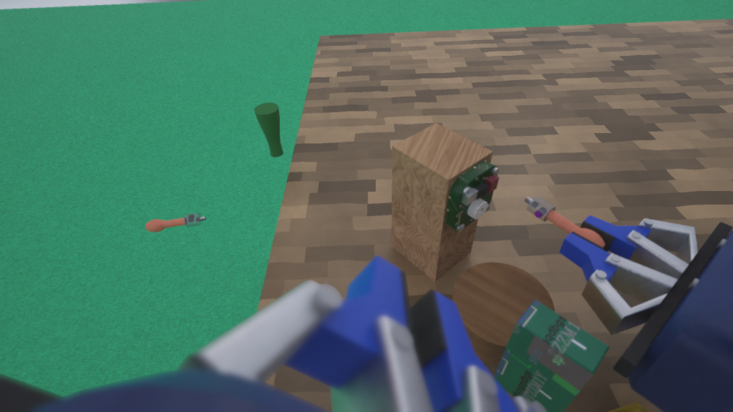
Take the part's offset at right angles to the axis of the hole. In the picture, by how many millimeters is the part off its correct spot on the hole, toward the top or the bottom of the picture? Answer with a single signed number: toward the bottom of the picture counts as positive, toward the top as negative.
-20 mm

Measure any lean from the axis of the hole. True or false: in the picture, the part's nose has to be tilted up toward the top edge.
False

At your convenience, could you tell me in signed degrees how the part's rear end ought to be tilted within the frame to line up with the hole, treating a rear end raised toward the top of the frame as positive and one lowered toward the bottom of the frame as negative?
+4°

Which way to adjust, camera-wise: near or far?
Near.

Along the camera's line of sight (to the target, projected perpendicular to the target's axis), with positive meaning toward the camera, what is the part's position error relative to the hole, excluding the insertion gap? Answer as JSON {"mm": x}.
{"mm": -11}
